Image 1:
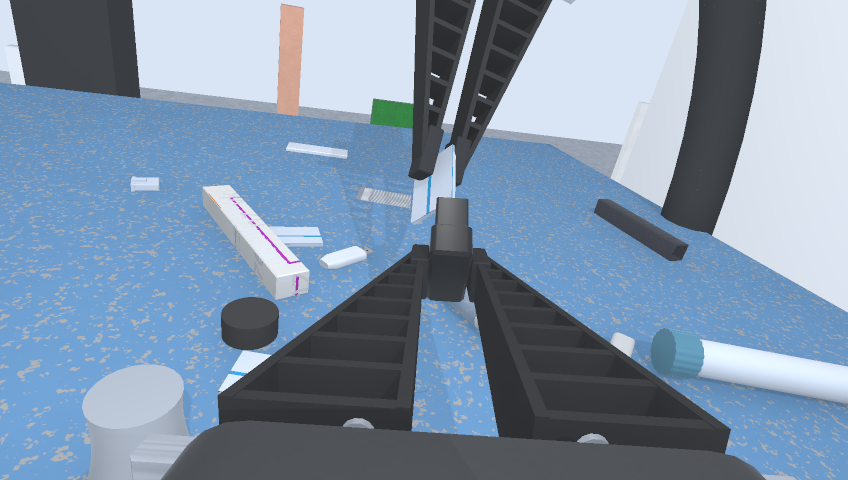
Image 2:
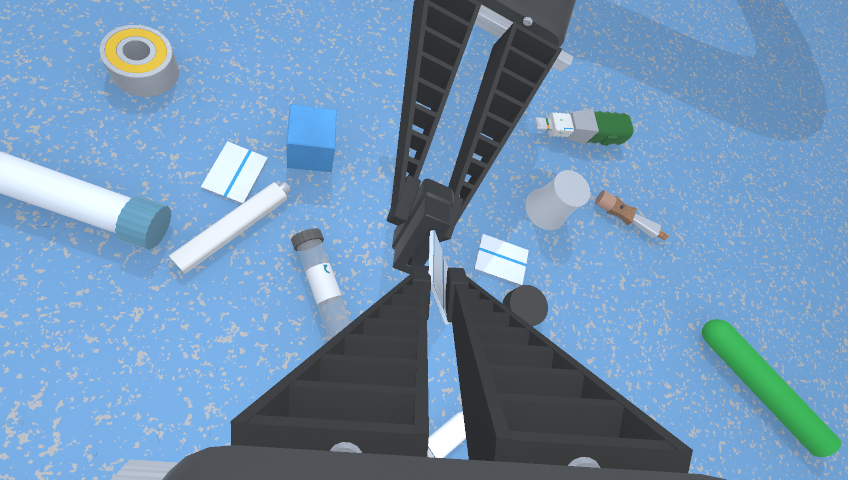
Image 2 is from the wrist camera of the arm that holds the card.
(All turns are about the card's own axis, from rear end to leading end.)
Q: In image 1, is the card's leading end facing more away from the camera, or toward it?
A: toward
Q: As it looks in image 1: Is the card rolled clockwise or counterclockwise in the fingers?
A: clockwise
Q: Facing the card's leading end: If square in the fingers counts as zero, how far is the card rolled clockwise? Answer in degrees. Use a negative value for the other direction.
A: 20
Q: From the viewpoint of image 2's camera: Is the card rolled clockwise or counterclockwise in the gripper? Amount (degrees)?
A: counterclockwise, 20 degrees
